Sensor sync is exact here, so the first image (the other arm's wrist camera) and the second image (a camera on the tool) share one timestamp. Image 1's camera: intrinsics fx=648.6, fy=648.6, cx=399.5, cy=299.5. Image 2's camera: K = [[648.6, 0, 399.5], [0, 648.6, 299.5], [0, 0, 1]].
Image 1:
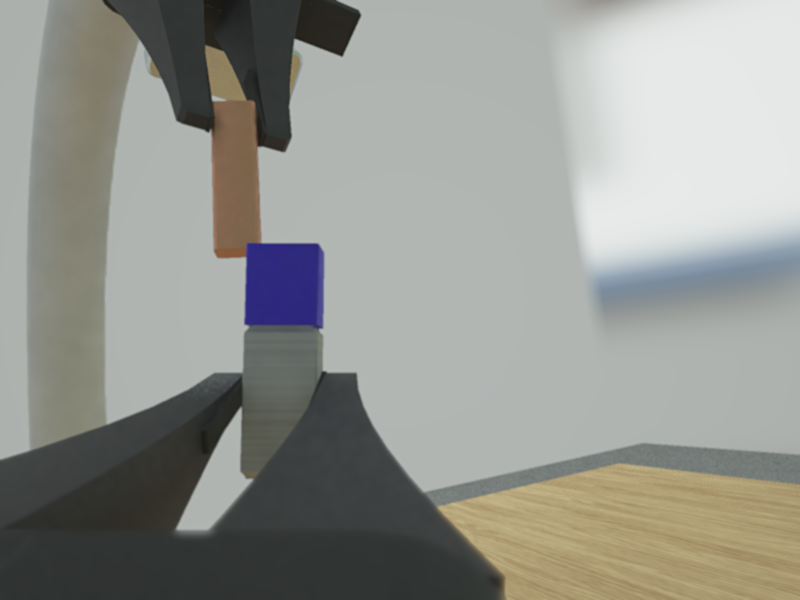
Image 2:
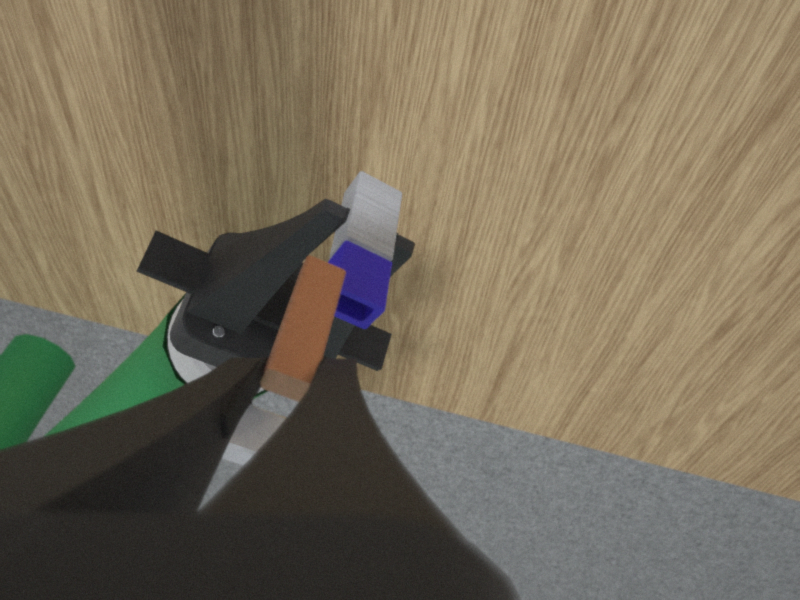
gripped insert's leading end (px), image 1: (238, 253)
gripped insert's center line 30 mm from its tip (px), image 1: (234, 138)

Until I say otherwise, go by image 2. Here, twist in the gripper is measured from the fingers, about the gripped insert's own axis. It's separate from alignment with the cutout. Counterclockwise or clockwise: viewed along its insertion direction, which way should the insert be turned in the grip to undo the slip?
It should be turned counterclockwise in the grip.

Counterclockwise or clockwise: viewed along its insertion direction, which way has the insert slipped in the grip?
It has slipped clockwise in the grip.
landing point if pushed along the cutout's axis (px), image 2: (323, 269)
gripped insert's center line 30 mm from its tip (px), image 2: (296, 357)
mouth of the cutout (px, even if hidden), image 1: (286, 248)

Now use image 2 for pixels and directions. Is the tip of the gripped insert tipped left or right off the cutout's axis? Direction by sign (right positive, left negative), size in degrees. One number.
+2

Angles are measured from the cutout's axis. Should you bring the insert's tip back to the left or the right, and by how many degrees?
The left, 2°
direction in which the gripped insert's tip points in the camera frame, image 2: [0.11, -0.66, 0.75]
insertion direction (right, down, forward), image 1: [0.00, 0.99, -0.12]
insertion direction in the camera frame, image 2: [0.10, -0.77, 0.63]

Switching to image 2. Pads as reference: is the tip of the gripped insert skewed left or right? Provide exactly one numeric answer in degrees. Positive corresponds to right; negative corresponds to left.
+6
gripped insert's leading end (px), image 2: (322, 272)
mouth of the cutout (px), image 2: (351, 308)

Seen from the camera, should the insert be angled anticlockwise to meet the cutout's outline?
No

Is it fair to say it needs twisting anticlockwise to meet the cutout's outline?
No

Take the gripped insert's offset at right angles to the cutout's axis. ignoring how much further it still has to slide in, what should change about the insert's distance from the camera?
make it farther

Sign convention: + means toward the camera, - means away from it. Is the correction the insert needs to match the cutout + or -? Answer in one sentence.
The correction is -.
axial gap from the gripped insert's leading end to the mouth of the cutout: 1.0 mm

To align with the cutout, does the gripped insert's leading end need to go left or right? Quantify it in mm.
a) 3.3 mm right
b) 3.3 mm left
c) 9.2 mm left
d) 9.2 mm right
d

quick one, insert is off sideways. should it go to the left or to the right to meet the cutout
to the right
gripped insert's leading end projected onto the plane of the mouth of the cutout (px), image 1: (238, 257)

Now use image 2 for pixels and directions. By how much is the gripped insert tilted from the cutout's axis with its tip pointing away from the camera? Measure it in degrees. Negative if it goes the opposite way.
+9

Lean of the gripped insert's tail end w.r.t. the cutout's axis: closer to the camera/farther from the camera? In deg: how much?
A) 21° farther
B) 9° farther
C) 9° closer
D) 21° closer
C

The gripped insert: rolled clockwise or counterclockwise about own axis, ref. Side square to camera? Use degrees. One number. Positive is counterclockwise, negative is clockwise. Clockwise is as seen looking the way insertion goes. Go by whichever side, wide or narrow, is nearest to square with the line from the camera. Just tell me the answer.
-7
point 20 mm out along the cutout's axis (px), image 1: (288, 161)
